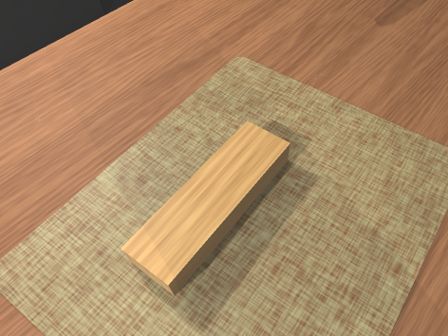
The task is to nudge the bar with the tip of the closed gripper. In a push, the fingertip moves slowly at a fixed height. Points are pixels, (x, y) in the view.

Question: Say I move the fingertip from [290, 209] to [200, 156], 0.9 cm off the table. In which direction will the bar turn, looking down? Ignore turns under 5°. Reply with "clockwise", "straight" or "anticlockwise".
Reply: anticlockwise
